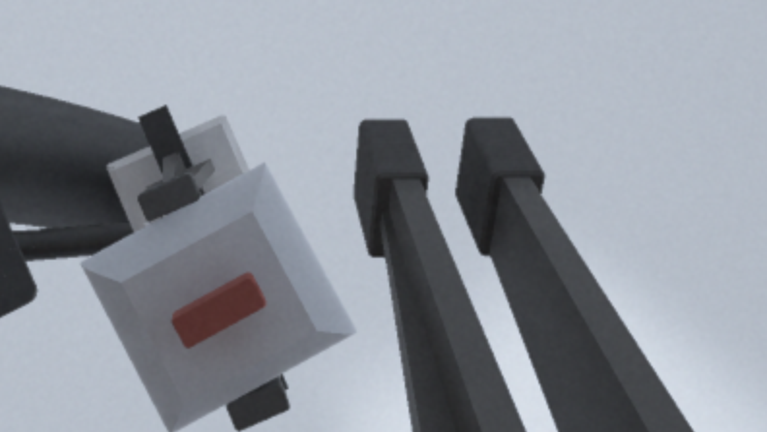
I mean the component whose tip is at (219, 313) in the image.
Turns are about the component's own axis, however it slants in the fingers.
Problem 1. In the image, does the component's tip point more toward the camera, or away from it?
toward

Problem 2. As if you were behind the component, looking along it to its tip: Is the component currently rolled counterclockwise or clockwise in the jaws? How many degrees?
clockwise, 5 degrees
